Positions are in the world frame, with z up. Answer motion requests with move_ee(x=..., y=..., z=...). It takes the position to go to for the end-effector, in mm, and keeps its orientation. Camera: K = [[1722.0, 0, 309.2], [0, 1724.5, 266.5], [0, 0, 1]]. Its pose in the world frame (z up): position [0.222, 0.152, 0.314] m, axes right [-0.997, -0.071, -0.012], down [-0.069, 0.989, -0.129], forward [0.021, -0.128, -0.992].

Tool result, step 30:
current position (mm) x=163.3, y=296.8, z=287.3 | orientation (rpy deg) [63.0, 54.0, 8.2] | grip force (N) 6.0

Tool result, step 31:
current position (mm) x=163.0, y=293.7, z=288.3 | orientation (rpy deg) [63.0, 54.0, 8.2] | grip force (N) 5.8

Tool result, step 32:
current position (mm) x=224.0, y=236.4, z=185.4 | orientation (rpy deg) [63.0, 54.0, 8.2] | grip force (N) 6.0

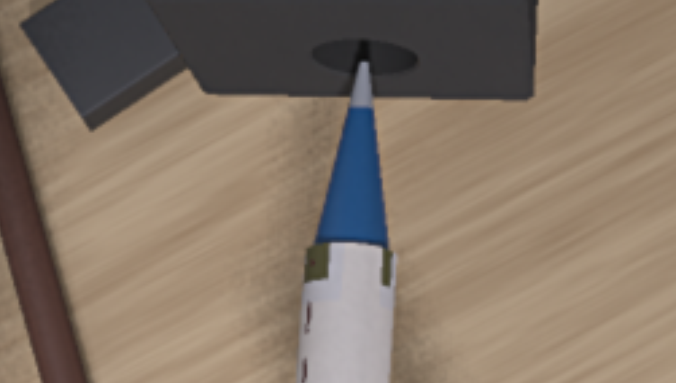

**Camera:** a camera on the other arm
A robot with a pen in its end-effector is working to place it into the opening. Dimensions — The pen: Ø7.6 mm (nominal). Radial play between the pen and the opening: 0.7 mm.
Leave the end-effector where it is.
move_ee(x=224.0, y=236.4, z=185.4)
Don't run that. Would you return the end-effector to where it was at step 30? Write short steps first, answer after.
Now at x=224.0, y=236.4, z=185.4
Move by x=-60.7, y=60.4, z=101.9
x: 224.0 - 60.7 = 163.3
y: 236.4 + 60.4 = 296.8
z: 185.4 + 101.9 = 287.3
So: move_ee(x=163.3, y=296.8, z=287.3)
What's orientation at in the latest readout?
[63.0, 54.0, 8.2]
